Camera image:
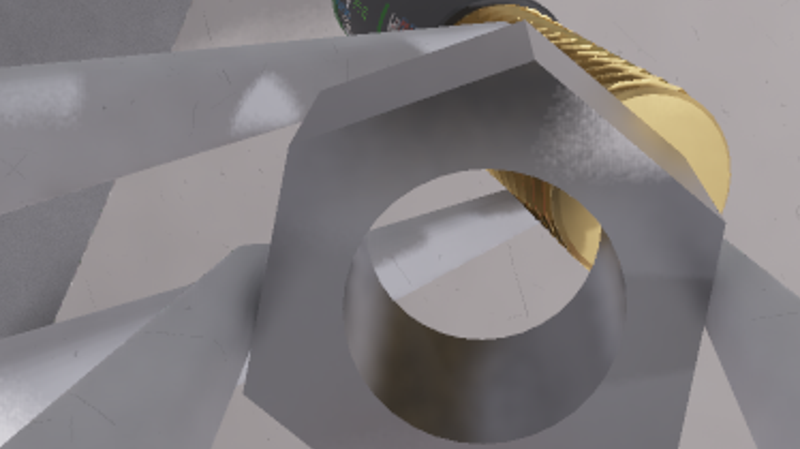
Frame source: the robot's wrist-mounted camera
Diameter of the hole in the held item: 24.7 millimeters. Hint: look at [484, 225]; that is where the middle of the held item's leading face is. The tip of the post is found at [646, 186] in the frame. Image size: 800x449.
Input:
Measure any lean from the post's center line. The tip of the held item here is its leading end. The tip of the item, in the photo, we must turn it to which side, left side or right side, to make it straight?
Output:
left

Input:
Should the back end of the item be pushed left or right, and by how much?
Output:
Right, 17°

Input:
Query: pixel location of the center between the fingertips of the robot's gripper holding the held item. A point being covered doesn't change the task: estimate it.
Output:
[480, 256]

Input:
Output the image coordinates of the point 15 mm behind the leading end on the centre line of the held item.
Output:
[485, 282]

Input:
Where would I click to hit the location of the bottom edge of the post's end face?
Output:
[645, 275]

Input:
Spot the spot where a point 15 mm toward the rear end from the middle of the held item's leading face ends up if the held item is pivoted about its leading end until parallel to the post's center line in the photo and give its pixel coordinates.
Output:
[533, 284]

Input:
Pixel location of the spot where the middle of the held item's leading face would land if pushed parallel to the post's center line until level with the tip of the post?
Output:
[467, 205]
